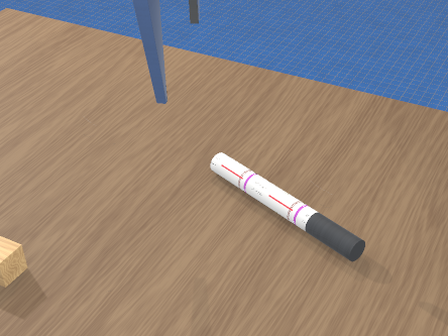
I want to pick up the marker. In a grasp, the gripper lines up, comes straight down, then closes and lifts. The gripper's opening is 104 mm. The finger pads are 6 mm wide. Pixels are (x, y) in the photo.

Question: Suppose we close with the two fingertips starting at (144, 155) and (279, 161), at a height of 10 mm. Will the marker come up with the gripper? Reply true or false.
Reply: false
